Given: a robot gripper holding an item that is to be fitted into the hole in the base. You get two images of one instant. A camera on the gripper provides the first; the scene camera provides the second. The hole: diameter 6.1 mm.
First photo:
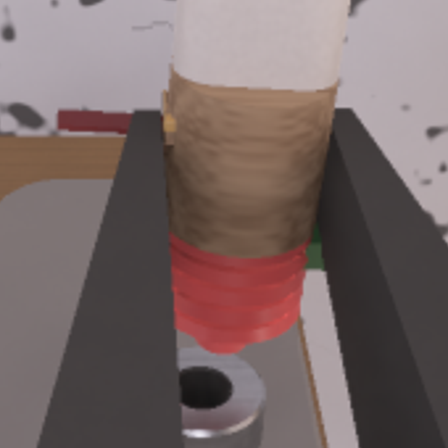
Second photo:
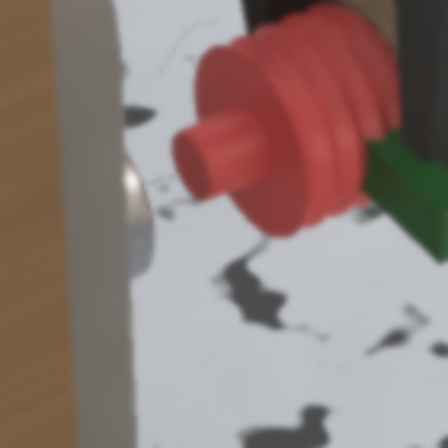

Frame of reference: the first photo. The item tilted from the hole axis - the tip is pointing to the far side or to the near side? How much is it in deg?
Near side, 2°
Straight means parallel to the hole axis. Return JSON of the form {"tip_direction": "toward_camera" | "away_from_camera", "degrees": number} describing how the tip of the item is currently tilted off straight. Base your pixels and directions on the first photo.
{"tip_direction": "toward_camera", "degrees": 2}
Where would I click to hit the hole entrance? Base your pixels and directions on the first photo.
(201, 387)
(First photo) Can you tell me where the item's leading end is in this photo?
(221, 338)
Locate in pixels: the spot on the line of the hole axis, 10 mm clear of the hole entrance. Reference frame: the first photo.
(206, 312)
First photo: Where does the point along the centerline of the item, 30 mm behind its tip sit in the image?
(254, 73)
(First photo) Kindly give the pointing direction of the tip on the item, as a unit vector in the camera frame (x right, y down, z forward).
[-0.10, 0.86, 0.51]
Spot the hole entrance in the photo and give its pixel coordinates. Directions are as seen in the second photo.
(103, 186)
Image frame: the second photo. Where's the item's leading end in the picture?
(190, 166)
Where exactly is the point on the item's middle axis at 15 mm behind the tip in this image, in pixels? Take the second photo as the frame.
(361, 97)
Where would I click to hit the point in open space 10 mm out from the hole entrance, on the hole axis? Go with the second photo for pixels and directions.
(216, 131)
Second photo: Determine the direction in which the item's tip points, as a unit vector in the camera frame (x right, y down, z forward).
[-0.83, 0.37, -0.41]
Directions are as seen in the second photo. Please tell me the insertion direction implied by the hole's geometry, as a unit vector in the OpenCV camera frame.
[-0.81, 0.43, -0.41]
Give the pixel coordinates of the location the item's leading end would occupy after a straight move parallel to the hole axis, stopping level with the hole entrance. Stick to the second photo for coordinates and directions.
(117, 202)
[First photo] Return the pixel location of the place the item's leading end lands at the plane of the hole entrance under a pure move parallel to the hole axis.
(217, 385)
